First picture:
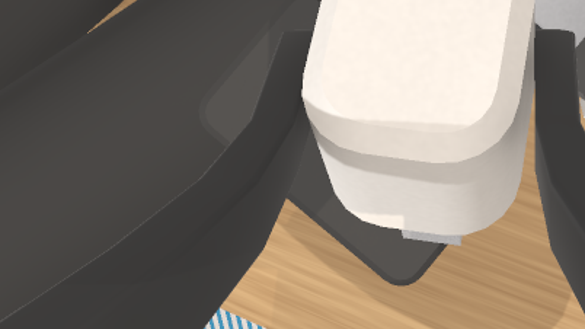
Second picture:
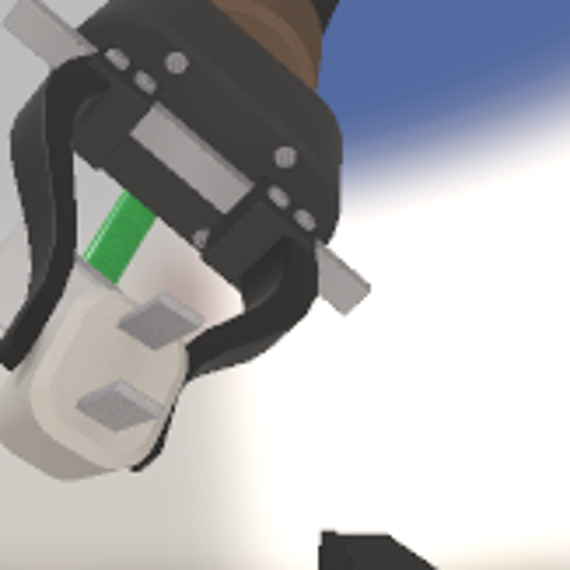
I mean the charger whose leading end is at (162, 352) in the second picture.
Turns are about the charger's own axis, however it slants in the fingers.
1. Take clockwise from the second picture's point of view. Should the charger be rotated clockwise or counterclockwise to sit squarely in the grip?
Clockwise
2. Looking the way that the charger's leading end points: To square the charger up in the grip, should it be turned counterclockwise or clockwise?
Counterclockwise
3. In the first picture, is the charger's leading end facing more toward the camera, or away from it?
Away
